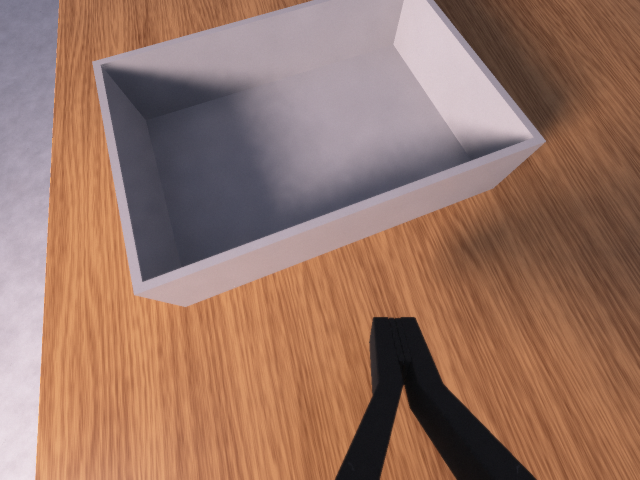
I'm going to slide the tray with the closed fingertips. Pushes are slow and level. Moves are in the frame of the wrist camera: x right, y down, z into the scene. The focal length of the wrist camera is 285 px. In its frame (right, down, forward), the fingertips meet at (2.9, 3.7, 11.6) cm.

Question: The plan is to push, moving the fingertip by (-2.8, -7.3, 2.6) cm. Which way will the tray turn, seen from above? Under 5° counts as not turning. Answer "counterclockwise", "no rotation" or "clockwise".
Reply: no rotation
